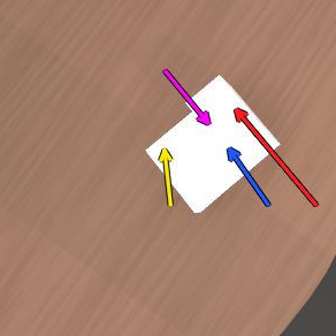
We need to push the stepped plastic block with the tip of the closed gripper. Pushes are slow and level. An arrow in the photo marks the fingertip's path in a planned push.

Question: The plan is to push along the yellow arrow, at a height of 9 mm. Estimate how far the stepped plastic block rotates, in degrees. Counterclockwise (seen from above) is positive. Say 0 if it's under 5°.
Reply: -26

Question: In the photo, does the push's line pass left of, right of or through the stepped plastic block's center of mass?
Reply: Left of it

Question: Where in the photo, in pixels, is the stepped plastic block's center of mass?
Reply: [221, 138]

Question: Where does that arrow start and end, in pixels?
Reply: From [170, 204] to [164, 150]
